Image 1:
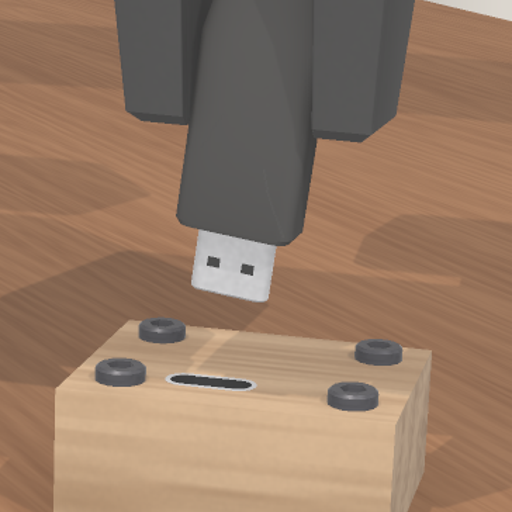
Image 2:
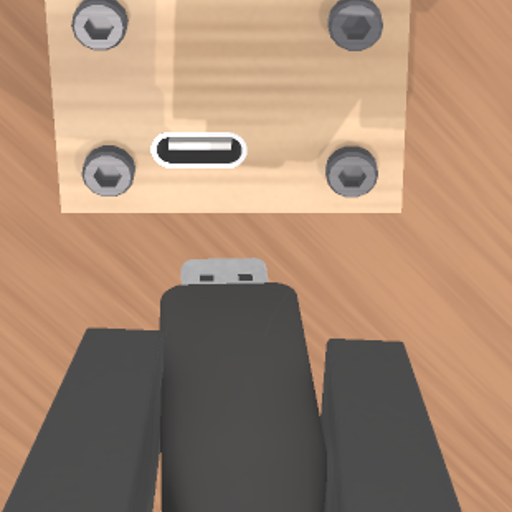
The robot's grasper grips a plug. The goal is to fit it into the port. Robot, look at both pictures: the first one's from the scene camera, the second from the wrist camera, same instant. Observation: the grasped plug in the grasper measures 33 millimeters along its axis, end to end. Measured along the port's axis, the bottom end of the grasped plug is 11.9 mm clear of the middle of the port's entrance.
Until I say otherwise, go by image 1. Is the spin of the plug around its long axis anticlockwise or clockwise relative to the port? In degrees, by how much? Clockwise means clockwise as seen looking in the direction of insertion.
3° clockwise
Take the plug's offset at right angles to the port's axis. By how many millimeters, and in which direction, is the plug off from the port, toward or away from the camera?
7 mm toward the camera
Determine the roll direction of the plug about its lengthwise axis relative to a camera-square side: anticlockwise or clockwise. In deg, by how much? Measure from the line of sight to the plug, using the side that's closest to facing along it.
14° clockwise
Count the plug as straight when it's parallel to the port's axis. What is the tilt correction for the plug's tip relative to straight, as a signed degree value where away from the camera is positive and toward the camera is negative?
-2°
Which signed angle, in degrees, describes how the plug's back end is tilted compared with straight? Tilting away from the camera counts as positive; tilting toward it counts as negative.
-2°
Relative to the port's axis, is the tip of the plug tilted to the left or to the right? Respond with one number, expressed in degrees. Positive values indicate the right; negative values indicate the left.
-6
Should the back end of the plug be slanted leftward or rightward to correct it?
It should be slanted leftward.
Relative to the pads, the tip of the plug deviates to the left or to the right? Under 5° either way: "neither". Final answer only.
left
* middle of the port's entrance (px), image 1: (210, 382)
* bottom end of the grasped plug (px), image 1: (229, 293)
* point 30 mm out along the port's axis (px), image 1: (220, 109)
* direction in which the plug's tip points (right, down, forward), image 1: [-0.17, 0.95, 0.28]
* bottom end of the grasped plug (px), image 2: (223, 267)
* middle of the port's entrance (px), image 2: (199, 149)
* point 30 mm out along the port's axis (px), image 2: (172, 337)
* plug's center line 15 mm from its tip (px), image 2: (233, 374)
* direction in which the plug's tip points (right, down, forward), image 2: [-0.11, -0.35, 0.93]
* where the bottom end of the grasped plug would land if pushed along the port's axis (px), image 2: (229, 200)
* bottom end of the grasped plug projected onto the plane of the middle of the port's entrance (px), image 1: (225, 402)
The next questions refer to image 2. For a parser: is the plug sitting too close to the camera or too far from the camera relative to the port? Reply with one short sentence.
It is too far from the camera.
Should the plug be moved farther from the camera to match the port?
No
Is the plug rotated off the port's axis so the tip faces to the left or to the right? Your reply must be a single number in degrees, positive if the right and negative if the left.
-6
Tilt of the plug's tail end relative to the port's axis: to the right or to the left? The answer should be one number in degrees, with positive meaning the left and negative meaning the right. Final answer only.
-6
